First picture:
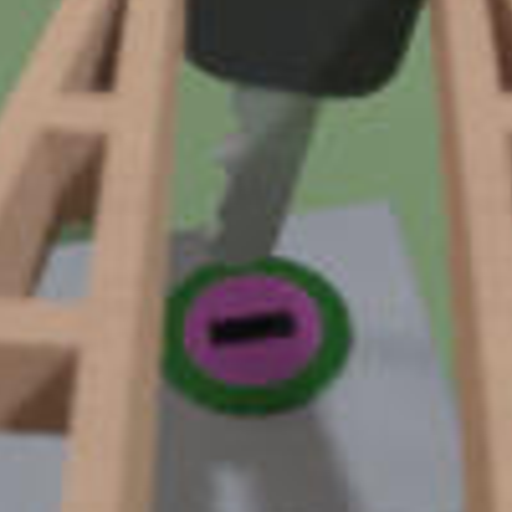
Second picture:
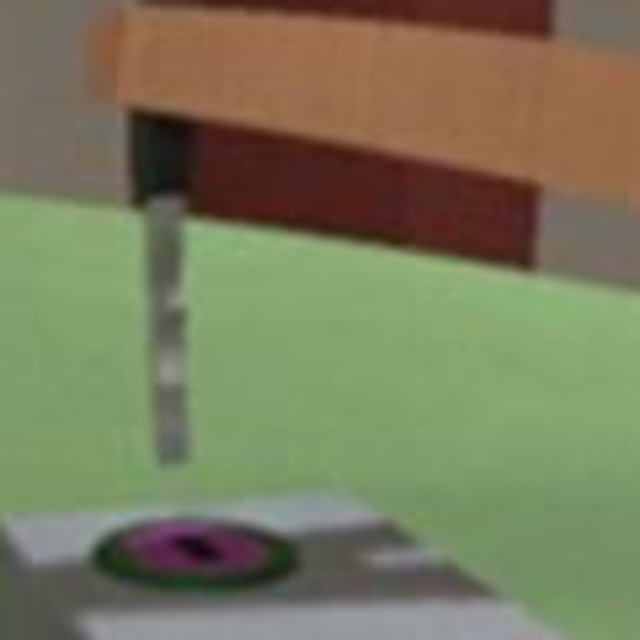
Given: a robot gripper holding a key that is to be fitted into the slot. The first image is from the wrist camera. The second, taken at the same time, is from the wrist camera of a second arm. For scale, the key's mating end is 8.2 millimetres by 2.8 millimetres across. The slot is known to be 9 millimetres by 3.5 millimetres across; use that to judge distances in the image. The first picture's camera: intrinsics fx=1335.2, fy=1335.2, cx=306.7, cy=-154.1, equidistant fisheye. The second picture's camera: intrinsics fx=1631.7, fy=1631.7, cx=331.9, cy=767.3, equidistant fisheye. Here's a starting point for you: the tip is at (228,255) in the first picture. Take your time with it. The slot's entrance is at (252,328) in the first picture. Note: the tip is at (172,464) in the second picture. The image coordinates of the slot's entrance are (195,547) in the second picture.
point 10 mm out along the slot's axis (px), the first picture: (247,270)
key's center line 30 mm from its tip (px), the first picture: (291,33)
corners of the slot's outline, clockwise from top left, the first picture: (207,321), (292,308), (298,335), (211,348)
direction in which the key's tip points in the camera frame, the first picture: [-0.22, 0.83, 0.52]
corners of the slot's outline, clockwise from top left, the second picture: (163,536), (197,533), (228,560), (193,563)
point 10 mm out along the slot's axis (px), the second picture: (198,449)
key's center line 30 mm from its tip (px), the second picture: (160,151)
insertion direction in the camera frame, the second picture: [-0.05, 0.90, 0.43]
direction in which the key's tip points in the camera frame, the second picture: [0.04, 0.97, 0.22]
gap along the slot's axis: 9.0 mm
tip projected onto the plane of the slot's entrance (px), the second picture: (170,555)
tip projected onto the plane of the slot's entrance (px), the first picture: (233,307)
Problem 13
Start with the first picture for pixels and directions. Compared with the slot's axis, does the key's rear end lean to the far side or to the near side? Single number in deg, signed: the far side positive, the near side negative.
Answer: 1
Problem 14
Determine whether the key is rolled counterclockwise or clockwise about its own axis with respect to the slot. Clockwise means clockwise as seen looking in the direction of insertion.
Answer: clockwise
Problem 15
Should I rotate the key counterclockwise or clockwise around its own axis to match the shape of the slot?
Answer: counterclockwise
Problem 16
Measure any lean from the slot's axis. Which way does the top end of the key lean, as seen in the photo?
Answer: Right
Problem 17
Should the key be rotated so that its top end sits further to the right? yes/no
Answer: no
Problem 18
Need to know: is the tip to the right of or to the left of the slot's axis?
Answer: left
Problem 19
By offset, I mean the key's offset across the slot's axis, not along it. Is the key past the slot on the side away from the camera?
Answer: Yes
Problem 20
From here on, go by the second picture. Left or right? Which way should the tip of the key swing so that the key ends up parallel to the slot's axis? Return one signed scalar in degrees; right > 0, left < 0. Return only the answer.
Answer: -4
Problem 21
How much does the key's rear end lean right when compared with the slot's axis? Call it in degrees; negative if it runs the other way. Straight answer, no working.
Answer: -4
